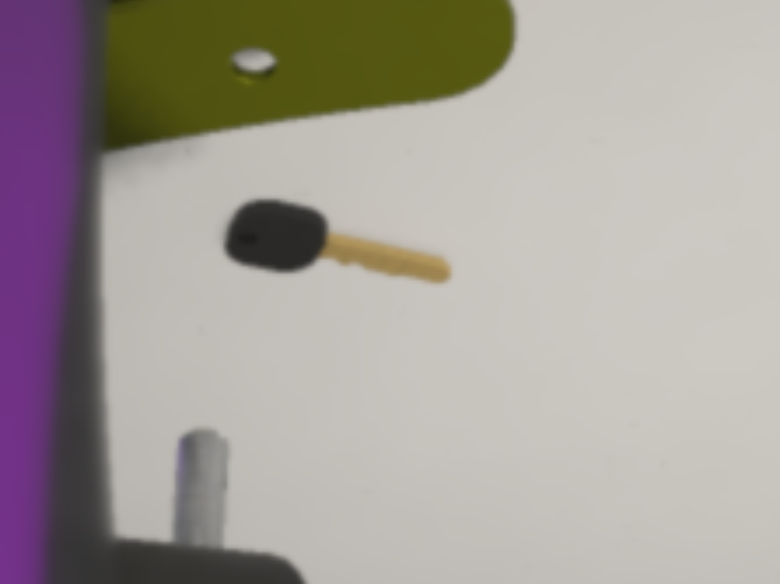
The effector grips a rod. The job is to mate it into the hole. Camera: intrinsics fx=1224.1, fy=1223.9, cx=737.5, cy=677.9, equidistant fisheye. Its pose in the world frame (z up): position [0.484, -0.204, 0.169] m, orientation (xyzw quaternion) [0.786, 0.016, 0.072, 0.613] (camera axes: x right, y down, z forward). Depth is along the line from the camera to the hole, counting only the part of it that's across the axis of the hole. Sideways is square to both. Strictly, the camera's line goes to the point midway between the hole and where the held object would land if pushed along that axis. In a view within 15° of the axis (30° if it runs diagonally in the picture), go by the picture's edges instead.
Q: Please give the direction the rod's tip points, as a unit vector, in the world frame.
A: [0.00, 0.00, -1.00]
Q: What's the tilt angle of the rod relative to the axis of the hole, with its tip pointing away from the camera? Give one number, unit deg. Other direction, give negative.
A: 0
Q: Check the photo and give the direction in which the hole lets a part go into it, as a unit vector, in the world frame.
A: [0.00, 0.00, -1.00]
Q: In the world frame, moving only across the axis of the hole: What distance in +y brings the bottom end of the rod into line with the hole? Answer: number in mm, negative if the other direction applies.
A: -0.2
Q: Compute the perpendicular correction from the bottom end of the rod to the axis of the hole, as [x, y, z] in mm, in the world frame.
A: [0.5, -0.2, 0.0]
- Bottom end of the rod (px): (204, 436)
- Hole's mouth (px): (252, 66)
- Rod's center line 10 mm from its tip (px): (199, 512)
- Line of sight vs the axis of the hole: 47°
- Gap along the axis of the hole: 60.5 mm
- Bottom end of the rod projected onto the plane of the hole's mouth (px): (248, 65)
